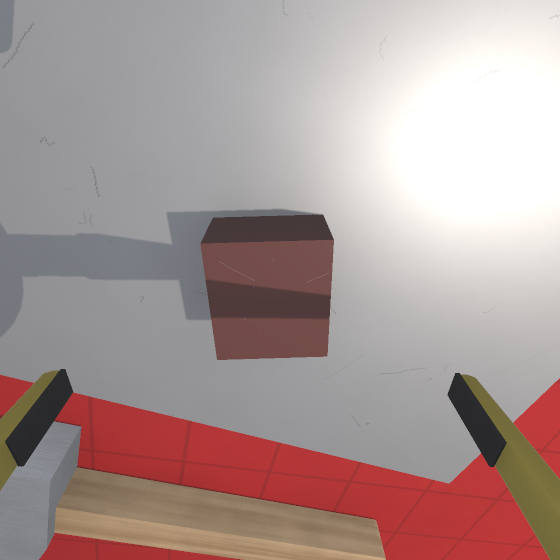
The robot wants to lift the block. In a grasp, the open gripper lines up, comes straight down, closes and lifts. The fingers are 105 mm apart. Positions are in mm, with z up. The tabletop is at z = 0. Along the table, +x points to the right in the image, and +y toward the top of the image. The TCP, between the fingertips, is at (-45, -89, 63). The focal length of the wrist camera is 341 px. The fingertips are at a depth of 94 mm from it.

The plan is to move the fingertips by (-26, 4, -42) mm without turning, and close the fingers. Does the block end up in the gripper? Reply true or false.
true

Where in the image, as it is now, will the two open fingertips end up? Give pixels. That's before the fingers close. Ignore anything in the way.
(54, 289) and (334, 294)

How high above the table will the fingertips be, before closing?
21 mm

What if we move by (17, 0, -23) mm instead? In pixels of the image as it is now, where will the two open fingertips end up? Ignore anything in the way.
(158, 328) and (468, 332)

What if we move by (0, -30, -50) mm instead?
(148, 346) and (384, 349)

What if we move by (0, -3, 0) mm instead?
(73, 389) and (447, 392)

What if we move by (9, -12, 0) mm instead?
(113, 409) and (471, 411)

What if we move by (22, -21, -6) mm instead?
(168, 414) and (492, 416)

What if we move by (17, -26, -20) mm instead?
(168, 392) and (454, 394)

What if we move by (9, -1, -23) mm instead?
(133, 330) and (444, 334)

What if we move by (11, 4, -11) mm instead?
(124, 342) and (475, 346)
